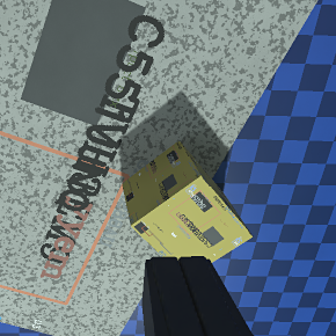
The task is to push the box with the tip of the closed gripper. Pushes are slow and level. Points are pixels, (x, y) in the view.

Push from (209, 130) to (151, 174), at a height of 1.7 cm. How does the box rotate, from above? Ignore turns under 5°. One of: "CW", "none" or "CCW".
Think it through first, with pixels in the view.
In the view, it goes mostly left.
The center of mass is at (182, 207). Projected to the push's height, it's at (177, 198).
The push's line passes above the center of mass.
Pushing left, above the center of mass, turns it counterclockwise.
Answer: CCW
